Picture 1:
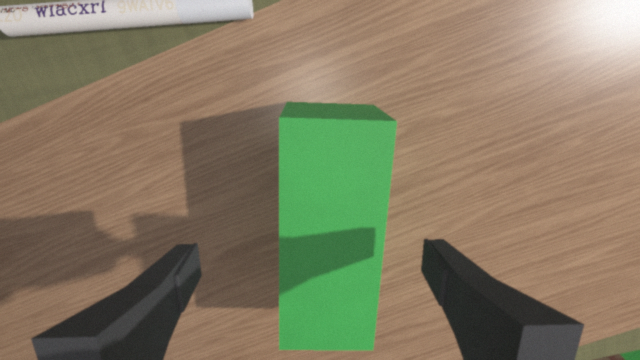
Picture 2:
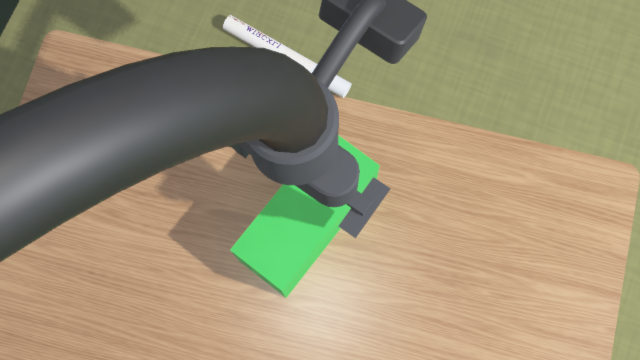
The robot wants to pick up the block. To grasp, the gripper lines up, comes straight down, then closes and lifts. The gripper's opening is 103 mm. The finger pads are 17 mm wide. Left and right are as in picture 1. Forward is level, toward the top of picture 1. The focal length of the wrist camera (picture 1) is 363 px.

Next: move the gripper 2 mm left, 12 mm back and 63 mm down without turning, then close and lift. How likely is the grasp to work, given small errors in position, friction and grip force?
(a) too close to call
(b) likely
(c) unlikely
b

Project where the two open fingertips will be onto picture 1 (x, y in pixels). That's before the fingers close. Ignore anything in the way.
(227, 223) and (388, 220)

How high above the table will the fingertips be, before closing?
28 mm

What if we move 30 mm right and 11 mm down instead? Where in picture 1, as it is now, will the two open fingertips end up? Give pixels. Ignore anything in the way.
(267, 246) and (474, 242)

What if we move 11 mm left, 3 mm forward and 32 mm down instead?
(195, 224) and (385, 221)

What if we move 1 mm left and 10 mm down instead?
(203, 248) and (413, 244)

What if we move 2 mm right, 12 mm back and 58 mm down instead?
(231, 227) and (395, 224)
